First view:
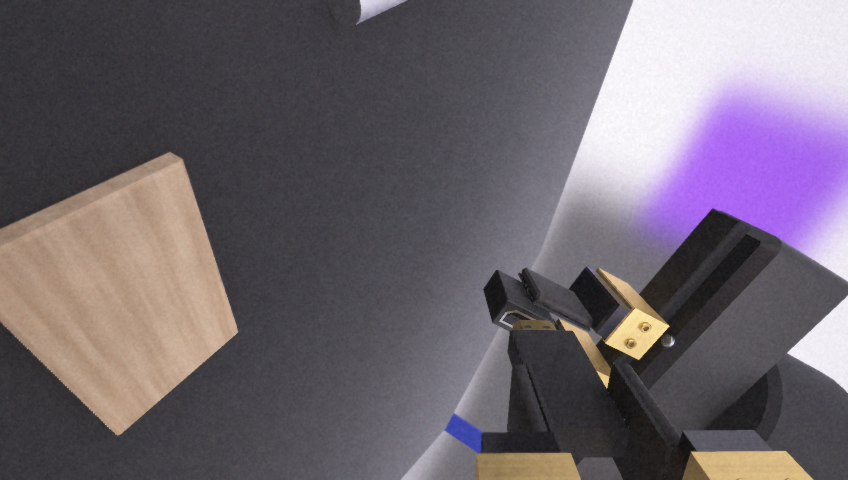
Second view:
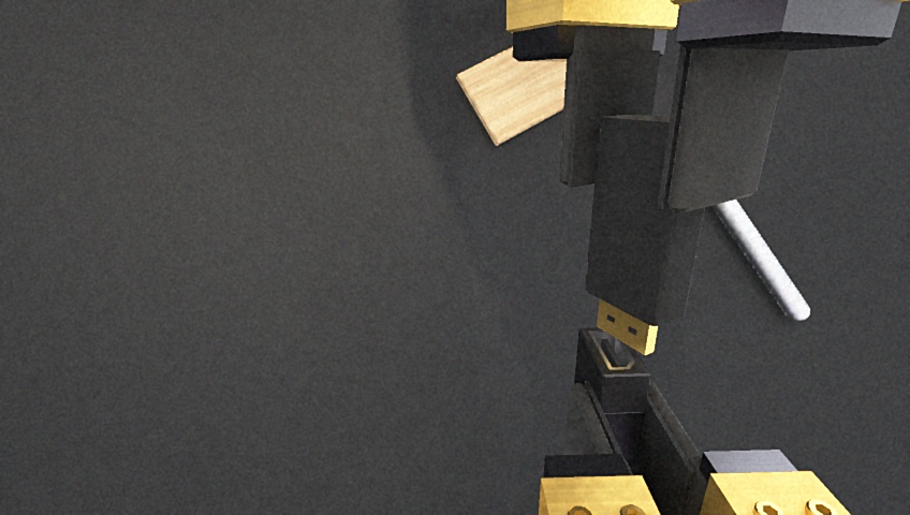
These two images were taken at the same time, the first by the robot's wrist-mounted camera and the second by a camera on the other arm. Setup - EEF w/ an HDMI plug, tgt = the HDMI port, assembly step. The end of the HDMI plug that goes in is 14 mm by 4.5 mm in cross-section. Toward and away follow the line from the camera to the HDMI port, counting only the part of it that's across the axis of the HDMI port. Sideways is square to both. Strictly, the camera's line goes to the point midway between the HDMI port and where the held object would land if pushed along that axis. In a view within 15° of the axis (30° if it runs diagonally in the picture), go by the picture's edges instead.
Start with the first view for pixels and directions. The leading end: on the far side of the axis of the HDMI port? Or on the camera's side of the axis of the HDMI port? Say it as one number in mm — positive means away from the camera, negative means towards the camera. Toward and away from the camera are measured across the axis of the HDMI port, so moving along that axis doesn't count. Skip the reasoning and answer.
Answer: -0.6

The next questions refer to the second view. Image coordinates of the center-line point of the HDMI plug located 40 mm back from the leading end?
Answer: (650, 162)

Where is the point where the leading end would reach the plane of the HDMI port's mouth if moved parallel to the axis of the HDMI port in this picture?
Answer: (624, 351)

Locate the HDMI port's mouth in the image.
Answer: (612, 348)

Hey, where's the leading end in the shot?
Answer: (626, 338)

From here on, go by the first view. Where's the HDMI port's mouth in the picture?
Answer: (523, 323)

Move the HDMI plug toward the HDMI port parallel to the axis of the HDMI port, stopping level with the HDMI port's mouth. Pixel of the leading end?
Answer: (530, 319)

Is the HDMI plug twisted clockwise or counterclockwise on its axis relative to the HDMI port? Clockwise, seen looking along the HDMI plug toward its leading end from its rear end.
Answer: Counterclockwise

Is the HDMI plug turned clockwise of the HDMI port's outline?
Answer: No.

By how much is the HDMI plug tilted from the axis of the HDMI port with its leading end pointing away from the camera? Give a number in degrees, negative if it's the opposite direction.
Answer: 0

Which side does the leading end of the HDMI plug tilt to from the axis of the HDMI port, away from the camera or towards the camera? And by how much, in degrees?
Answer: 0°

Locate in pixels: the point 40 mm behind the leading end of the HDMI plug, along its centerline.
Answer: (572, 415)

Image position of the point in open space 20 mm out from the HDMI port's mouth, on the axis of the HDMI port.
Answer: (538, 360)

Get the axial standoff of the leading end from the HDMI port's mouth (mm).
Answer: 3.5 mm

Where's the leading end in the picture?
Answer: (532, 325)

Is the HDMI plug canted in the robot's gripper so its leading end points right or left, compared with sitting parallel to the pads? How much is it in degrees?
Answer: 0°

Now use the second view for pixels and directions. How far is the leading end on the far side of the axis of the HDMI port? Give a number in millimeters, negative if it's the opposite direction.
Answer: -0.1
